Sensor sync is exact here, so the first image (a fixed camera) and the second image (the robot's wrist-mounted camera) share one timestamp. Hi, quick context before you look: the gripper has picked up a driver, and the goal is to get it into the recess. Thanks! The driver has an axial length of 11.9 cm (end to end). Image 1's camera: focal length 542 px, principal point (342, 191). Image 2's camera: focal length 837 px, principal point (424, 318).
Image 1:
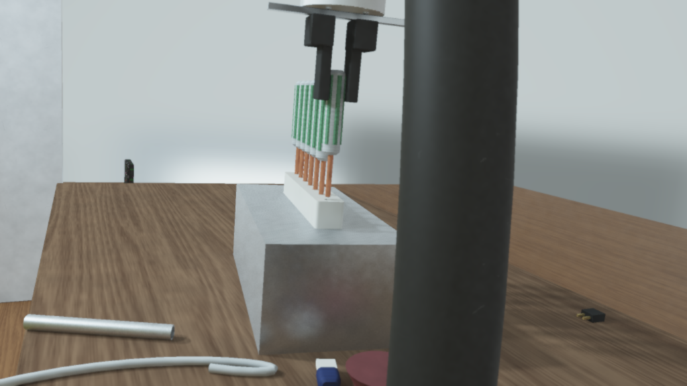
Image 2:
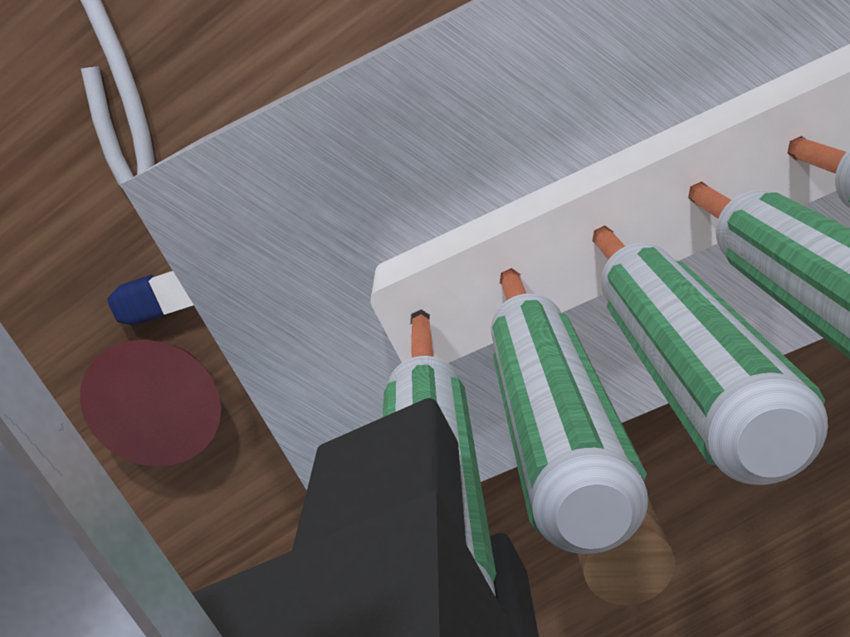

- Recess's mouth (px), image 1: (327, 199)
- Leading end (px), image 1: (327, 196)
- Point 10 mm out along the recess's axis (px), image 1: (328, 189)
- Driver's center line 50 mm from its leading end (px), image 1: (331, 144)
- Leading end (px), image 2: (420, 323)
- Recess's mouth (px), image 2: (420, 320)
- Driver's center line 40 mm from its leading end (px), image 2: (424, 384)
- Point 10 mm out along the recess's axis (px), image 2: (420, 333)
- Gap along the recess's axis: 2.6 mm
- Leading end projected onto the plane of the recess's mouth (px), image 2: (420, 320)
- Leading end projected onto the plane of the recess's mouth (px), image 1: (327, 199)
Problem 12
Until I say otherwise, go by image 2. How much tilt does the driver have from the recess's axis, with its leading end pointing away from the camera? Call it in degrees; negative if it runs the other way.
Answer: 0.4
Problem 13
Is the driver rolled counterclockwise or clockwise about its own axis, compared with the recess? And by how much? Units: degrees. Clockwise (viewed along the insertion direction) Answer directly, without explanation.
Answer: Counterclockwise, 0.3 deg
